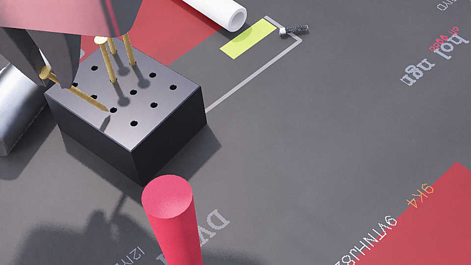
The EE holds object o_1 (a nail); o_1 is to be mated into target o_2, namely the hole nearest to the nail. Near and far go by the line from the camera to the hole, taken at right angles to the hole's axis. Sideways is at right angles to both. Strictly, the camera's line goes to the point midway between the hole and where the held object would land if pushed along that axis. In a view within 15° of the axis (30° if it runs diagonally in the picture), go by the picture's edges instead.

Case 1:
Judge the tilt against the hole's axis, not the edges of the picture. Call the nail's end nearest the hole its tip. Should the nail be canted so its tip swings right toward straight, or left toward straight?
Left
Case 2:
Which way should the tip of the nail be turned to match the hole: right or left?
Left
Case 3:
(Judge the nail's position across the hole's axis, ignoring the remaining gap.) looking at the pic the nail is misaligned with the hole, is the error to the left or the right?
to the left
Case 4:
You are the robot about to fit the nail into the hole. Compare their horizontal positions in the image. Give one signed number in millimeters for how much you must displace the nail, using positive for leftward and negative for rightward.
-2.9 mm
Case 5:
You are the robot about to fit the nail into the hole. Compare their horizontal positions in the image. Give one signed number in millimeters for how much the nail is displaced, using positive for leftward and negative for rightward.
+2.9 mm
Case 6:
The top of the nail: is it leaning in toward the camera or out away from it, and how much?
In toward the camera, 2 degrees
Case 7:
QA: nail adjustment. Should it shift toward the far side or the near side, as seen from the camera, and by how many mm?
Far side, 1.8 mm
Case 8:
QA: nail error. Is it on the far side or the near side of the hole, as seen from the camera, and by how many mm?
Near side, 1.8 mm
